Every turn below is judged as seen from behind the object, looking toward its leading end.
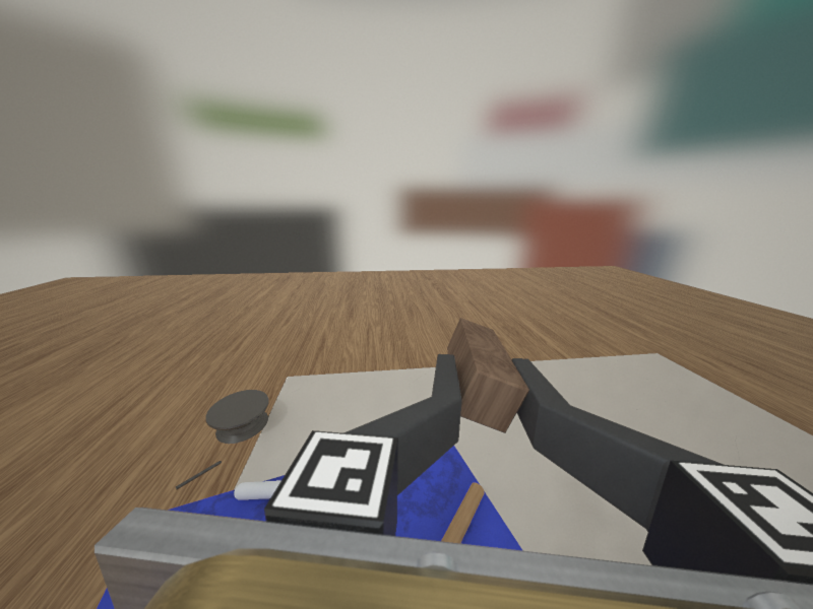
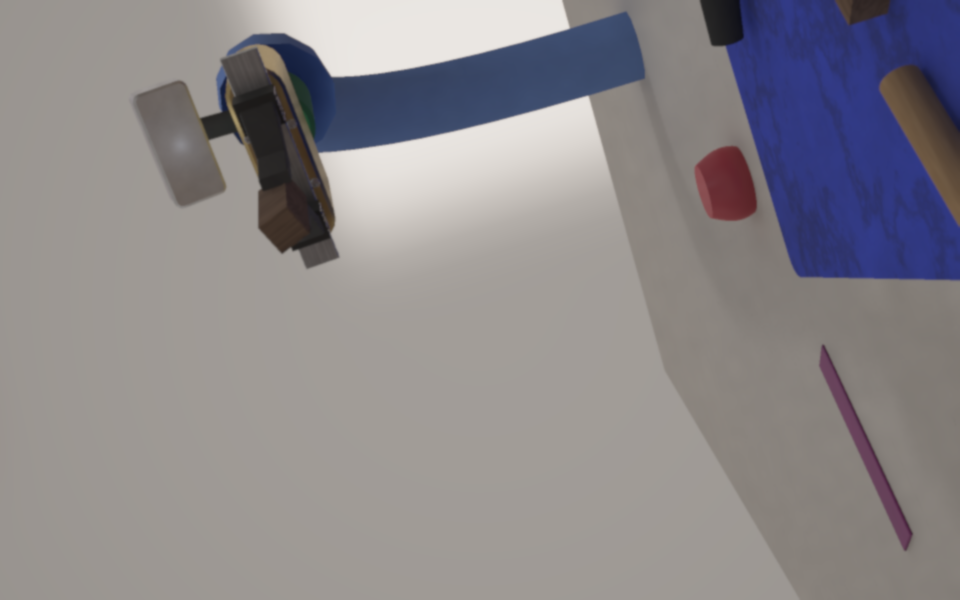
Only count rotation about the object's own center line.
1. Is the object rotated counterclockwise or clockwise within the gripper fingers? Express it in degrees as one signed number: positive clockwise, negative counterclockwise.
19
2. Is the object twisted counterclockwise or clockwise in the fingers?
clockwise
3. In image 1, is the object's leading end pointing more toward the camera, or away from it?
away
